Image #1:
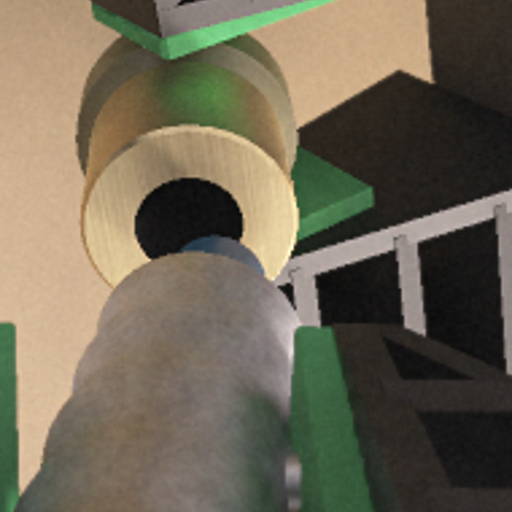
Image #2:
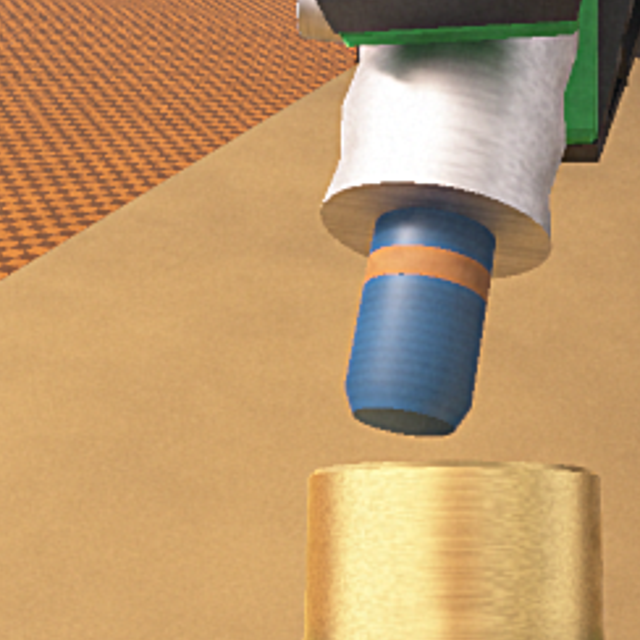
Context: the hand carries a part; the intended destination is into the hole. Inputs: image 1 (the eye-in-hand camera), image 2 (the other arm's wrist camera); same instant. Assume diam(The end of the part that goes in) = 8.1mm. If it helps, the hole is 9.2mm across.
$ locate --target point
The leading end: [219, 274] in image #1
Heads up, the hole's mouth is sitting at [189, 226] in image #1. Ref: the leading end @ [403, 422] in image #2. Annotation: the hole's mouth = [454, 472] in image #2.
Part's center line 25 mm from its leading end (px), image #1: [176, 446]
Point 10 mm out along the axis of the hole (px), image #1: [190, 293]
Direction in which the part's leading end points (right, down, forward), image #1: [0.14, -0.23, 0.96]
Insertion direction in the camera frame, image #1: [-0.01, -0.35, 0.94]
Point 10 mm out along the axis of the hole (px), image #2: [454, 318]
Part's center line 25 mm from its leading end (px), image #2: [462, 77]
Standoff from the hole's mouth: 2.9 mm
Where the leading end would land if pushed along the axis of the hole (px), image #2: [403, 470]
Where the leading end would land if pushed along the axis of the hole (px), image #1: [218, 254]
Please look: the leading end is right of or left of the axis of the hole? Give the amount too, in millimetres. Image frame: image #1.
Right, 2.3 mm
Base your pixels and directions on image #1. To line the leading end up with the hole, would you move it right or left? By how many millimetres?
Left, 2.3 mm
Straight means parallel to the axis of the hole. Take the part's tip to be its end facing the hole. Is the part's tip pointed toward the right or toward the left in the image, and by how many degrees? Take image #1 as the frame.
Toward the right, 8°
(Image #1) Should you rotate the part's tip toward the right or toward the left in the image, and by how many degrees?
Toward the left, 8°
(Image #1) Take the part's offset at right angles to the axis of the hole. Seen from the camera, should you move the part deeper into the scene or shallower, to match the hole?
Shallower
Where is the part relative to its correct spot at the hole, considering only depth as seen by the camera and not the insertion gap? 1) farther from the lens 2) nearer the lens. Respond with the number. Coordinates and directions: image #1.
1
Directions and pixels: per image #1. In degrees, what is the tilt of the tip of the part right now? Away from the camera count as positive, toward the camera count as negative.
+8°
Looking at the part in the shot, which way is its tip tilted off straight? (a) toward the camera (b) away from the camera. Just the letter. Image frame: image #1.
b
